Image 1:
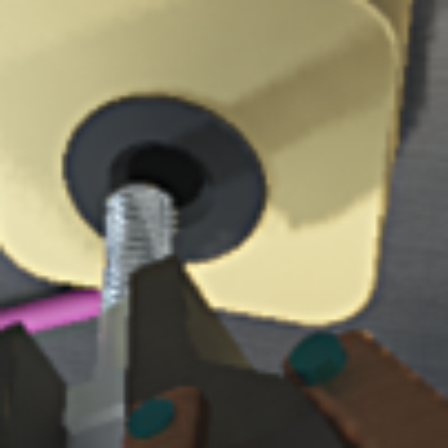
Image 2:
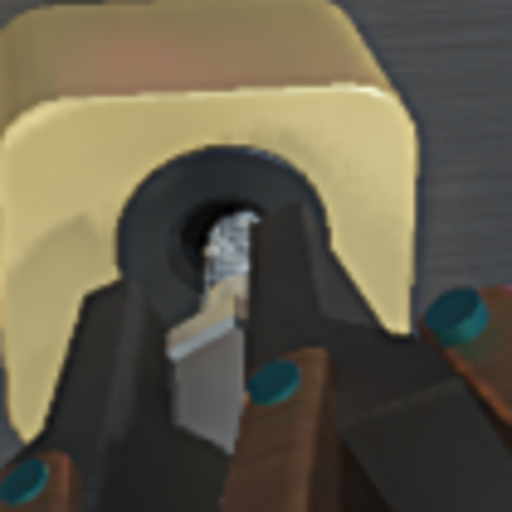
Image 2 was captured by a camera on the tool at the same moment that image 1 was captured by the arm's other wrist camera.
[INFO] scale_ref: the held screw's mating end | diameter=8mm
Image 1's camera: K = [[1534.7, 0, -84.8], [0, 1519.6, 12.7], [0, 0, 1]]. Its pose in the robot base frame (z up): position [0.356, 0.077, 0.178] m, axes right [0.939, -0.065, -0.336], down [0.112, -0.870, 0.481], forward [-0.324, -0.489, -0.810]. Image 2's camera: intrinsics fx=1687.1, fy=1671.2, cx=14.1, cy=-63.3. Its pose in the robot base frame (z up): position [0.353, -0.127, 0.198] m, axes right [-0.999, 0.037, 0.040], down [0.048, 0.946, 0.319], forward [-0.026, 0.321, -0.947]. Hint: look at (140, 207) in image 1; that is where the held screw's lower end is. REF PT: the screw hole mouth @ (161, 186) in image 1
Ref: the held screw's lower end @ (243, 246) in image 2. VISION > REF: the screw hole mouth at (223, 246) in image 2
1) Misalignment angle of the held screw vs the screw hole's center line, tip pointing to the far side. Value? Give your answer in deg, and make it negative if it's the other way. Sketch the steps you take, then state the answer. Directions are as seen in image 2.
Tip at (243, 246)
30 mm back along its center line: (238, 365)
If it were straight, that would be at (297, 403)
The difference has a component of 48.6 px to the near side
At about 9.03 px/mm, that's 48.6 / 9.03 = 5.4 mm
Its back end leans asin(5.4 / 30) = 10° that way, so its tip points to the far side
Final answer: 10

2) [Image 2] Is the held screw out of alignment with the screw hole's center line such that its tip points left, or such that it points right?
Right

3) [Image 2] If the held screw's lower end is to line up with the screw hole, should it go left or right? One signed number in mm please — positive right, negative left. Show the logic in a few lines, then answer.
Tip at (243, 246), screw hole at (223, 246)
Gap along the axis ≈ 2.9 mm
Pushed straight in, it lands at (239, 234)
Its miss has a component of 19.1 px right
Scale that way ≈ 8.9 px/mm
Offset = 19.1 / 8.9 = 2.1 mm
Final answer: -2.1
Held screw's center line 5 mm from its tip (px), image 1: (139, 238)
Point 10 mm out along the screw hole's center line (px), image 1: (143, 236)
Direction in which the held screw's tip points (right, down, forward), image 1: [0.15, -0.60, 0.78]
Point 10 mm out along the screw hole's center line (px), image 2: (238, 292)
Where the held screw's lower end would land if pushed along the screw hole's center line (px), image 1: (146, 193)

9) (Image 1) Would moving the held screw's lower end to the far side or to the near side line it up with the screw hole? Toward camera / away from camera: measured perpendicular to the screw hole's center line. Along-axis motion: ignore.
Near side

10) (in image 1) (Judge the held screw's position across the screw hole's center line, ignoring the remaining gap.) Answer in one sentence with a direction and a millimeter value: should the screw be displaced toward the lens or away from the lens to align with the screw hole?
It should be displaced 1.9 mm toward the lens.
